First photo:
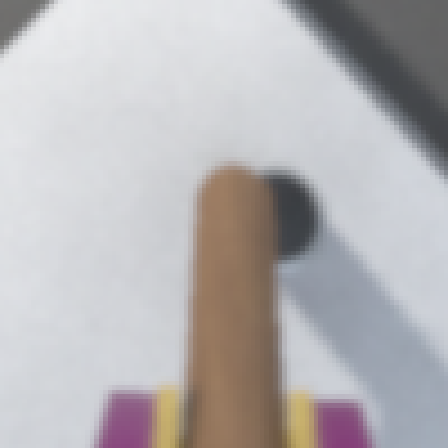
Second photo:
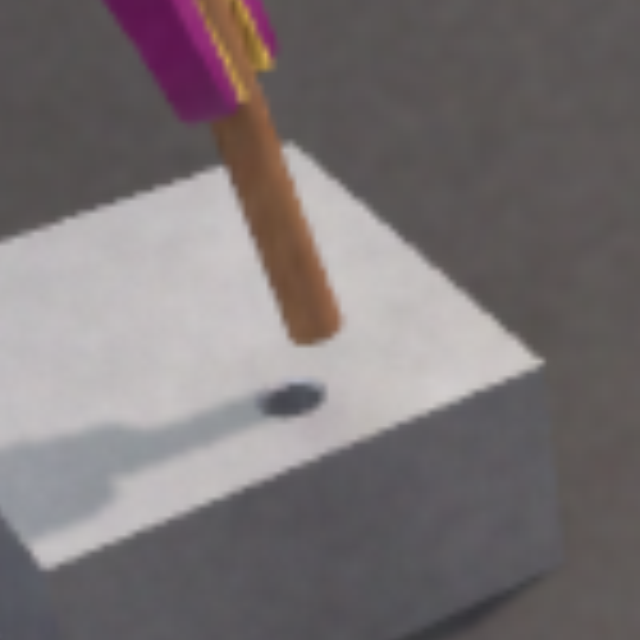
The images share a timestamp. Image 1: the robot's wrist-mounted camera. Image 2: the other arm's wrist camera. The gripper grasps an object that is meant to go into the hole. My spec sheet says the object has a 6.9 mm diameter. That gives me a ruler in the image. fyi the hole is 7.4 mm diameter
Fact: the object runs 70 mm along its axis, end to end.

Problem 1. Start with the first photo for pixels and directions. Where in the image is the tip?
[234, 205]

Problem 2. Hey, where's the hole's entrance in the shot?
[279, 219]

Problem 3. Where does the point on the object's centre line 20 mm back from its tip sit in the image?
[234, 328]

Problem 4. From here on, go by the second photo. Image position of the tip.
[316, 330]

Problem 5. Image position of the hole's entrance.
[292, 397]

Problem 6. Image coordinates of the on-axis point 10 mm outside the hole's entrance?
[280, 330]

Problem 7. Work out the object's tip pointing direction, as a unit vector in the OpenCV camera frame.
[0.18, 0.85, 0.49]

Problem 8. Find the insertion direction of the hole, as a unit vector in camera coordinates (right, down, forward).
[0.01, 0.86, 0.52]

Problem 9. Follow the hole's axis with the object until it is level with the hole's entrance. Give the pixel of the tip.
[324, 379]

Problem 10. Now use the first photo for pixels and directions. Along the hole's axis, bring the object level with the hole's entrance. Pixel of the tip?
[234, 185]

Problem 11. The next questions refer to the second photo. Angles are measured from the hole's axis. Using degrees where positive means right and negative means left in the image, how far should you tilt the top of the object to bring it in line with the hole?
9°

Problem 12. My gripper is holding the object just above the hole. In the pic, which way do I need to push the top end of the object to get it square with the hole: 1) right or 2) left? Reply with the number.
1

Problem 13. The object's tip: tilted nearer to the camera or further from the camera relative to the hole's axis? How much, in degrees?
nearer, 4°

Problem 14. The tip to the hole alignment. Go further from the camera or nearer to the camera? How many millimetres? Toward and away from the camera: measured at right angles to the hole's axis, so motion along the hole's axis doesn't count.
nearer, 2.7 mm

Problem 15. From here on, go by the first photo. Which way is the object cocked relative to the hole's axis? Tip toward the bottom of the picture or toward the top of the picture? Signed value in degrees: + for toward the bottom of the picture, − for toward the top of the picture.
-10

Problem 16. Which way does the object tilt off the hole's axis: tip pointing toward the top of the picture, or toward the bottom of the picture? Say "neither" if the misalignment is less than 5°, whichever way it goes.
up
